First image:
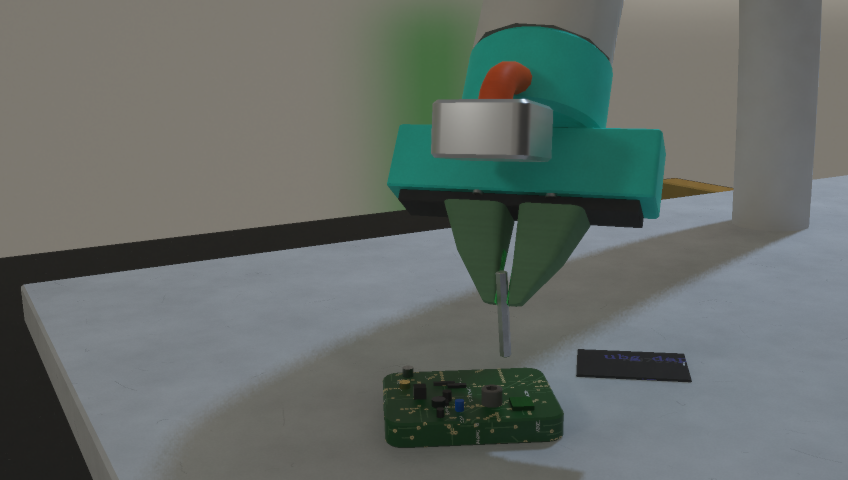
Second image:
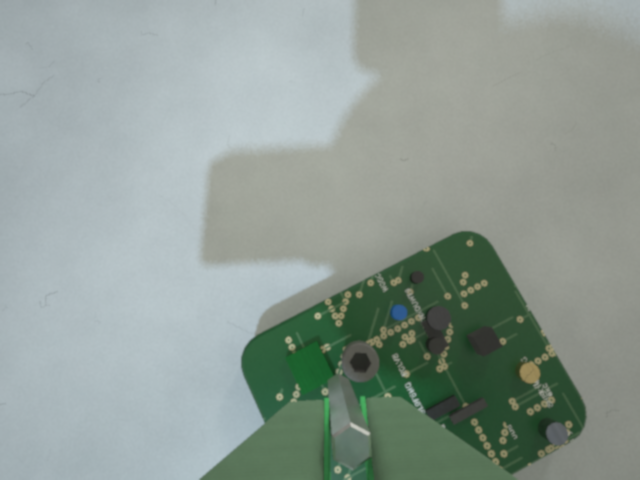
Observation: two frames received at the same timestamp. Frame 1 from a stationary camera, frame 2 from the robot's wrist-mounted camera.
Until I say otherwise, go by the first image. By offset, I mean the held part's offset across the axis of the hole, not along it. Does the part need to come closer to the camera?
Yes.

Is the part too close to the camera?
No.

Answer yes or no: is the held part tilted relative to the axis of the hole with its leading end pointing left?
No

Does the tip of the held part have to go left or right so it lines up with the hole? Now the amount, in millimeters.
6.1 mm left

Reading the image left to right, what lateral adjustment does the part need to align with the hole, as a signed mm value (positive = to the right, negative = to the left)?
-6.1 mm
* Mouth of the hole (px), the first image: (491, 388)
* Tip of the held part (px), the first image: (505, 355)
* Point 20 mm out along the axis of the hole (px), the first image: (491, 346)
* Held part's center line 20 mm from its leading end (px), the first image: (503, 313)
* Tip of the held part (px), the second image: (338, 385)
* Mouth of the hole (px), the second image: (360, 362)
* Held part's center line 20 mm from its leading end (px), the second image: (343, 408)
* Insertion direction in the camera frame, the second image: [0.02, 0.16, 0.99]
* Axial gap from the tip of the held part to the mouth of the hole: 15.3 mm
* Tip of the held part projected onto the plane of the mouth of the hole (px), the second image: (338, 373)
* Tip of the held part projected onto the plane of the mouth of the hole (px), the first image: (505, 387)

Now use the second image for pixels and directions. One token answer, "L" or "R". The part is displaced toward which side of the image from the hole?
L

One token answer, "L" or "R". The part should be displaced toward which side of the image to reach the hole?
R
